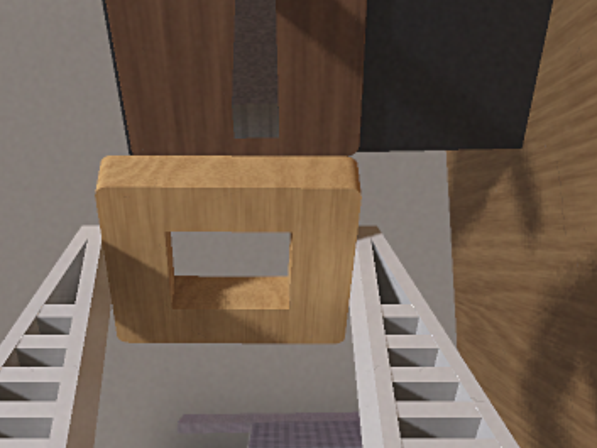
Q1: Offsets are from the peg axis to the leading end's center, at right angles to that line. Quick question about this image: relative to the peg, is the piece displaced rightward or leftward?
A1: It's displaced leftward.
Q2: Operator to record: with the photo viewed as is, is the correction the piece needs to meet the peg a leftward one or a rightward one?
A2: Rightward
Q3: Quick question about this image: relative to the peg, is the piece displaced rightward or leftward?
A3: It's displaced leftward.
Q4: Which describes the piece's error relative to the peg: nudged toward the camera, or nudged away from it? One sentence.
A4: It's nudged away from the camera.
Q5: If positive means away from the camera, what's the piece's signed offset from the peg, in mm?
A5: +3.6 mm
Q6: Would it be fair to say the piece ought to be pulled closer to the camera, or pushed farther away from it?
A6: pulled
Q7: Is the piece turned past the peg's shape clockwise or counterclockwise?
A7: clockwise
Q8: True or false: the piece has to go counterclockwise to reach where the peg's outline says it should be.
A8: True.
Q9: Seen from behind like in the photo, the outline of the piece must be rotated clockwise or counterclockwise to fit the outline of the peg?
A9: counterclockwise
